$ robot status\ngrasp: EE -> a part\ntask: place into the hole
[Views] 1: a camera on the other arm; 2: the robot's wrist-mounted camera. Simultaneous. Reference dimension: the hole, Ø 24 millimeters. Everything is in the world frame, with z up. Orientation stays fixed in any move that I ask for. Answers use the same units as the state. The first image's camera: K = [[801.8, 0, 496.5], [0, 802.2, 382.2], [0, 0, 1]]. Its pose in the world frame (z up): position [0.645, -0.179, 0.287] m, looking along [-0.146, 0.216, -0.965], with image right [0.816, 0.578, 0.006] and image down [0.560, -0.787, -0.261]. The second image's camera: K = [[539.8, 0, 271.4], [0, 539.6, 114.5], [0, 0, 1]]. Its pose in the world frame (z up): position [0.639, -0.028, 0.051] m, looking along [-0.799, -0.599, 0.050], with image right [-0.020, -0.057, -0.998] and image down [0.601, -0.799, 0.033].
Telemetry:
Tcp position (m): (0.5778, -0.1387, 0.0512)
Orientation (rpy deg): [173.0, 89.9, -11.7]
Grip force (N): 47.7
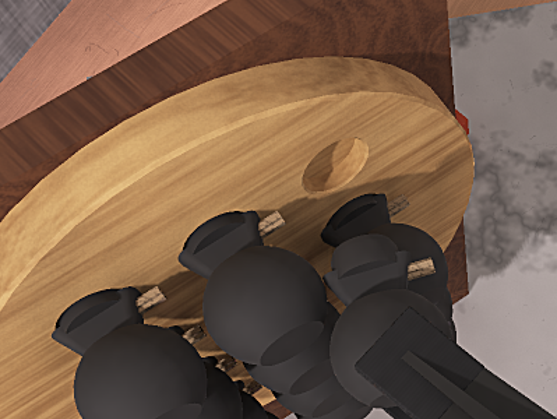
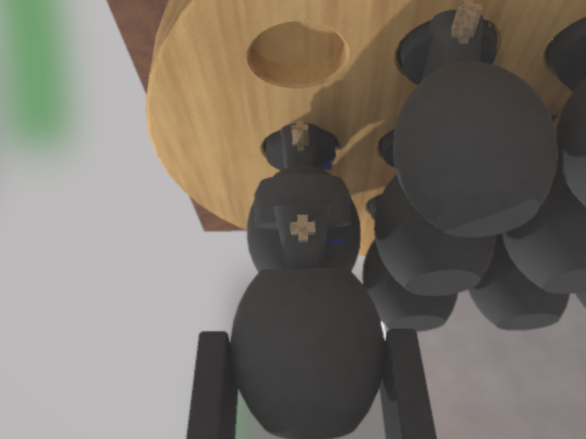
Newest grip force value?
47.7 N
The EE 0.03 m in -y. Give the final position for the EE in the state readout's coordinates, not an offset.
(0.5778, -0.1687, 0.0512)
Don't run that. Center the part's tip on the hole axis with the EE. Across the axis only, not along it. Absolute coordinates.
(0.5808, -0.1300, 0.0510)
